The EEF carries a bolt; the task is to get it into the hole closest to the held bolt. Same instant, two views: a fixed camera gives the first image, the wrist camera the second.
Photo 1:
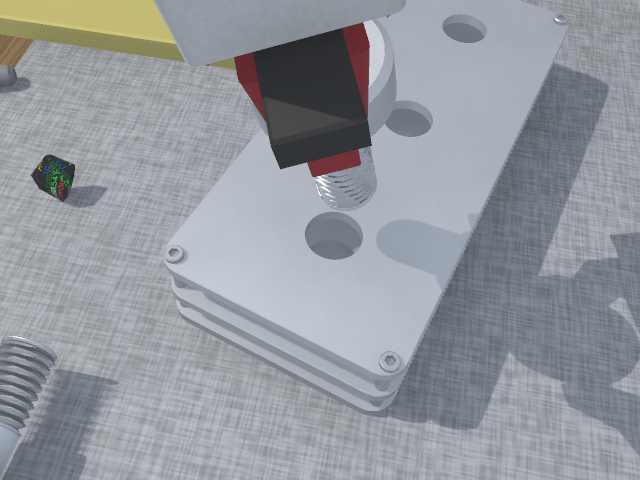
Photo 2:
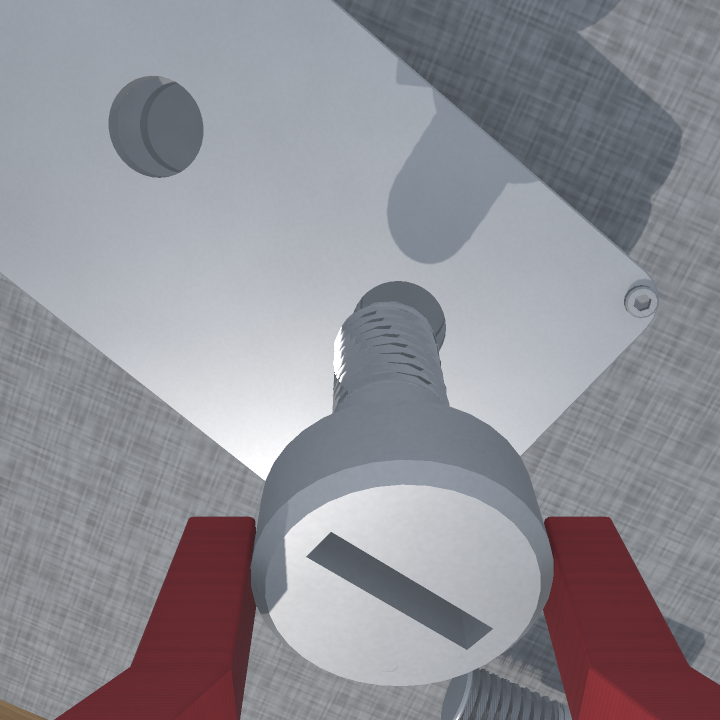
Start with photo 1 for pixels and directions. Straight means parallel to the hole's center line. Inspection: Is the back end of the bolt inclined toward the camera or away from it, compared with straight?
The back end is inclined 10° toward the camera.
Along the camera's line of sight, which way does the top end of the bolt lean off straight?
Toward the camera
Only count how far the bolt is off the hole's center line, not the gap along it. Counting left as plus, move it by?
2.5 mm
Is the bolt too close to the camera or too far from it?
Too far
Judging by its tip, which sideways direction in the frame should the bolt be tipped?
Left
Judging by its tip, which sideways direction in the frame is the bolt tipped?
Right
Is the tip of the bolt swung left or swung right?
It's swung right.
